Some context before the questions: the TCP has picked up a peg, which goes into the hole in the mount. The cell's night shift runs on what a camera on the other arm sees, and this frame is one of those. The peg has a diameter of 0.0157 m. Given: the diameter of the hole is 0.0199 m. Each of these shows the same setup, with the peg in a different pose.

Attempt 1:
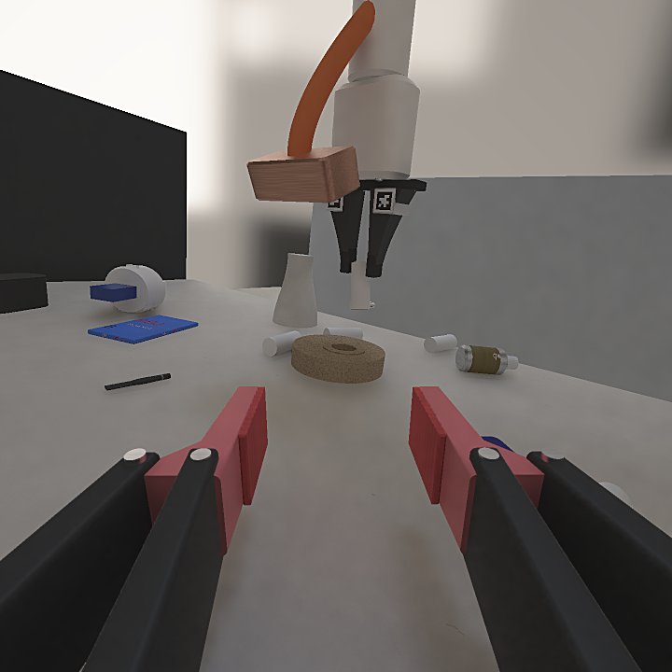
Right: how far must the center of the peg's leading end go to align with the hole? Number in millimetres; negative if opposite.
-9.2
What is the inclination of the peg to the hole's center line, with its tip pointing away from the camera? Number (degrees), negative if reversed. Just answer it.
-14
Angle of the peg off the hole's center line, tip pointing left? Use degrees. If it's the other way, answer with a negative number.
-6
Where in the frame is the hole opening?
[343, 347]
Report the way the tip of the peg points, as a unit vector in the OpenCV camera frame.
[-0.02, 1.00, 0.01]

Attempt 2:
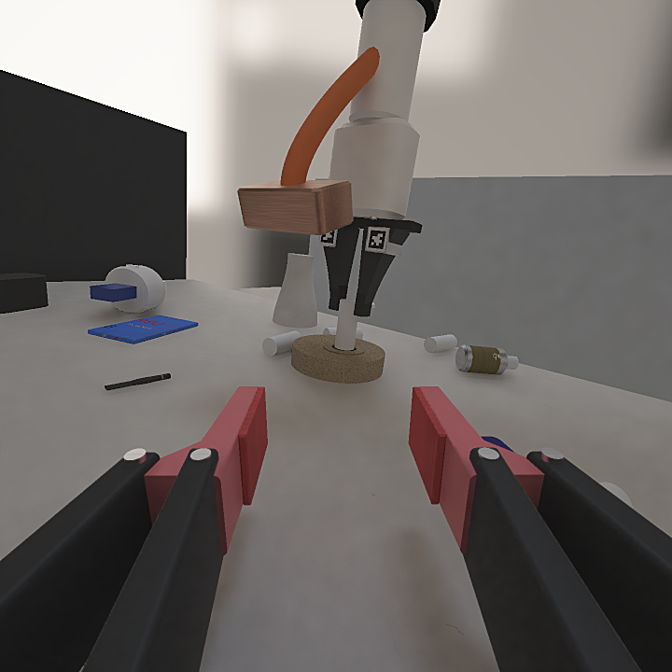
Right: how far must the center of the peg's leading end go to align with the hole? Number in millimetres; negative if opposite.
-0.3
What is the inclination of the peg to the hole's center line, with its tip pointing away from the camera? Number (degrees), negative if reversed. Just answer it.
0
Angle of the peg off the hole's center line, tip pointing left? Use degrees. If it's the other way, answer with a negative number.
0
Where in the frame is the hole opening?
[343, 347]
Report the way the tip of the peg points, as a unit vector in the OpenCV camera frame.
[-0.11, 0.96, 0.25]

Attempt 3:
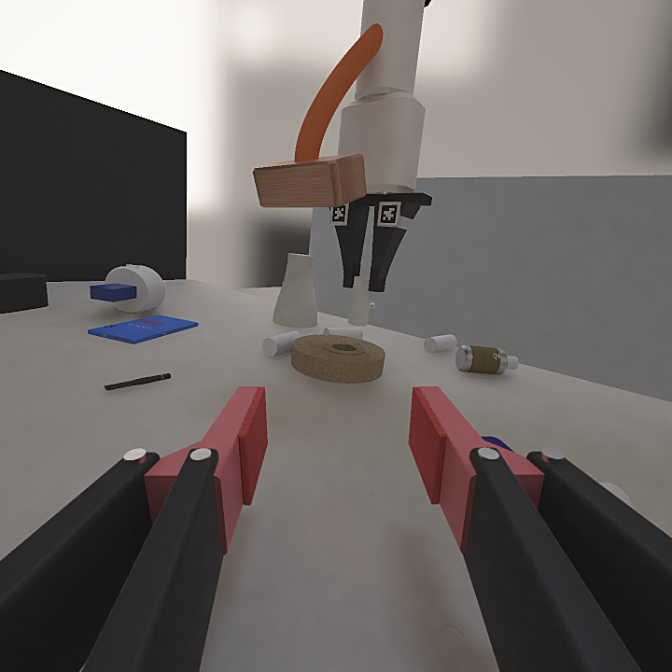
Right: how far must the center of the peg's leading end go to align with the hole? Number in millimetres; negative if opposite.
-8.4
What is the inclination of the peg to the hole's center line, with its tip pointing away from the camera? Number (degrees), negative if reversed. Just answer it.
2
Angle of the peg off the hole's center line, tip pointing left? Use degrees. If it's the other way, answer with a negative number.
1
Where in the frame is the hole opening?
[343, 347]
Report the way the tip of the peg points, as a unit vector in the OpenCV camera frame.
[-0.13, 0.95, 0.28]

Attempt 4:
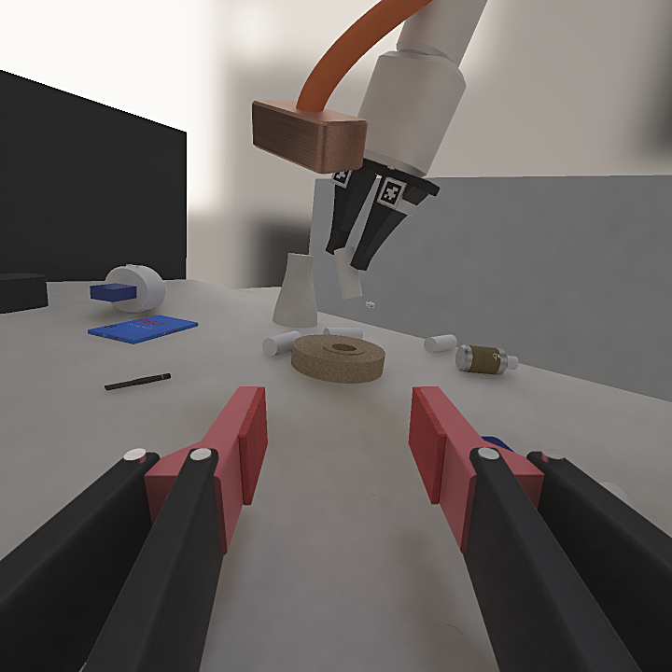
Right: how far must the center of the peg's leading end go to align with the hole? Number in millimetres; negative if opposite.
-2.1
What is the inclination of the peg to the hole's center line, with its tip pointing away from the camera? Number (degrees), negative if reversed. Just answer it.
-8
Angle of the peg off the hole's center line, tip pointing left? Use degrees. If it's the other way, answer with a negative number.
-17
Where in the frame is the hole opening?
[343, 347]
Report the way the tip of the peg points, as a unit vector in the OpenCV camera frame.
[0.18, 0.98, 0.09]

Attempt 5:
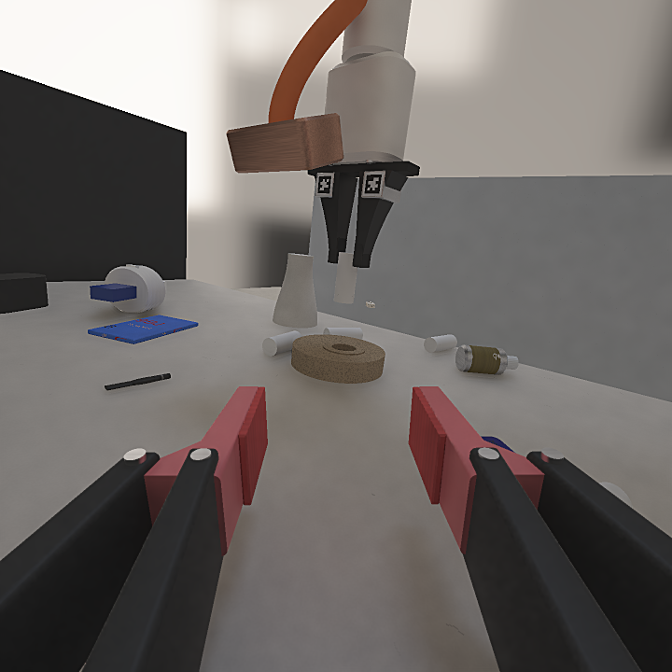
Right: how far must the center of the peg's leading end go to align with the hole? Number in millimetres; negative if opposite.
4.7
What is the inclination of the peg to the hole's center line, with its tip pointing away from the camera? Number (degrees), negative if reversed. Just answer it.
0
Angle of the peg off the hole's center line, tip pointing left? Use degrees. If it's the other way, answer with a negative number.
0
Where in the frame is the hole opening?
[343, 347]
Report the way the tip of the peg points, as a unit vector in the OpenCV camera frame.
[-0.11, 0.96, 0.25]

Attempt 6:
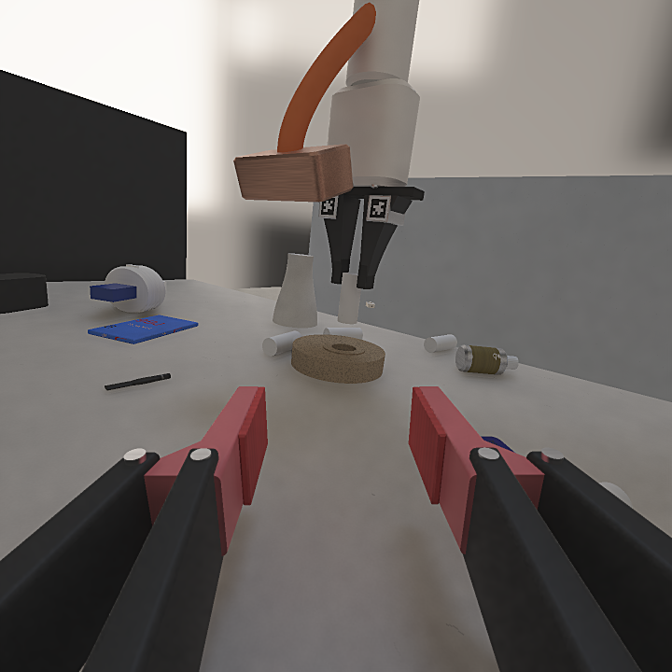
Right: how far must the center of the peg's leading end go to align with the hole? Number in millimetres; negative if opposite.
0.0
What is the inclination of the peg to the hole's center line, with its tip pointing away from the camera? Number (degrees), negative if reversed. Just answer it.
0
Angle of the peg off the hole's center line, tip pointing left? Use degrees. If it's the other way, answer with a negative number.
0
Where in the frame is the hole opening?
[343, 347]
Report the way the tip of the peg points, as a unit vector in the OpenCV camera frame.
[-0.11, 0.96, 0.25]

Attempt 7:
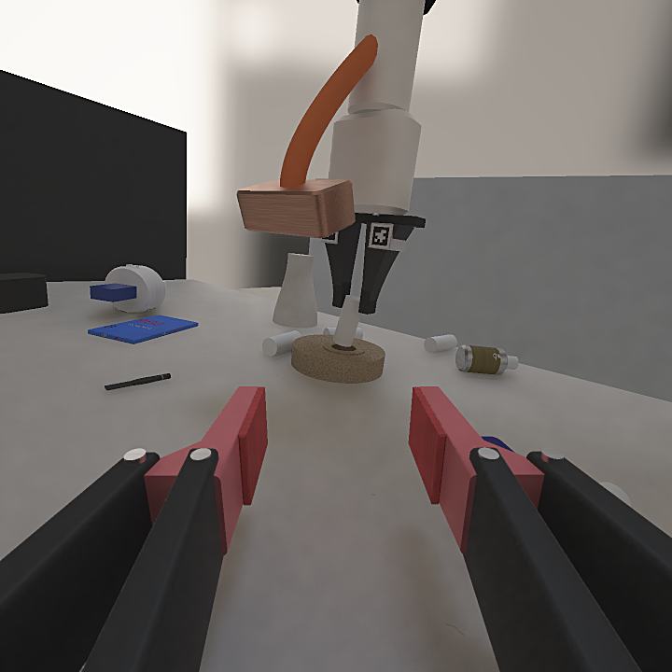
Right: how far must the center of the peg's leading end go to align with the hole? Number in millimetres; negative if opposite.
2.0
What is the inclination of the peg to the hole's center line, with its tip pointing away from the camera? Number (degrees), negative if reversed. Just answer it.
4
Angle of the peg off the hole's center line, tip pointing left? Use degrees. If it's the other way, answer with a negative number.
10
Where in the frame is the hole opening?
[343, 347]
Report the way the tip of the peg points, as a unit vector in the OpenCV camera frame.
[-0.27, 0.91, 0.31]

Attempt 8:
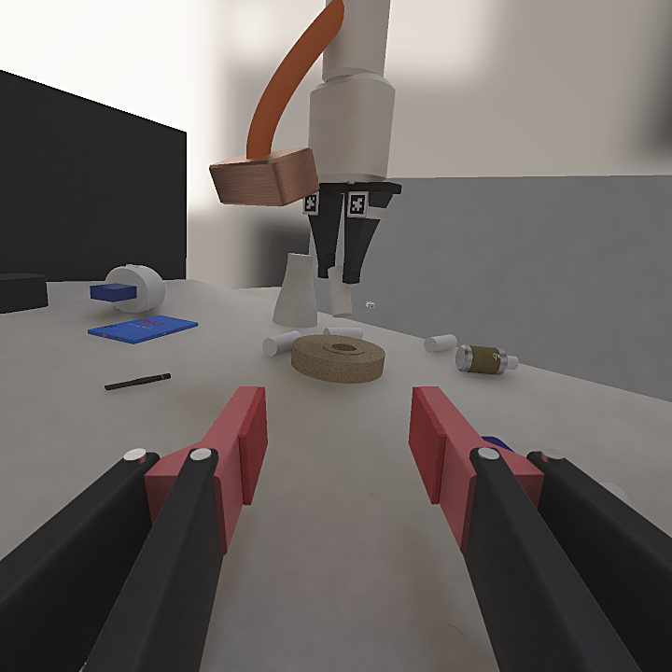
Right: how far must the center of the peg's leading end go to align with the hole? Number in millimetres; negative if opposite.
4.0
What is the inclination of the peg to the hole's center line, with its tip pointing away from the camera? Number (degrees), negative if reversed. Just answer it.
-23
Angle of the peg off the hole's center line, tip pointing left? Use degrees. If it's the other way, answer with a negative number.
-13
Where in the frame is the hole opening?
[343, 347]
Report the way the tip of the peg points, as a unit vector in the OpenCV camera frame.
[0.10, 0.98, -0.15]
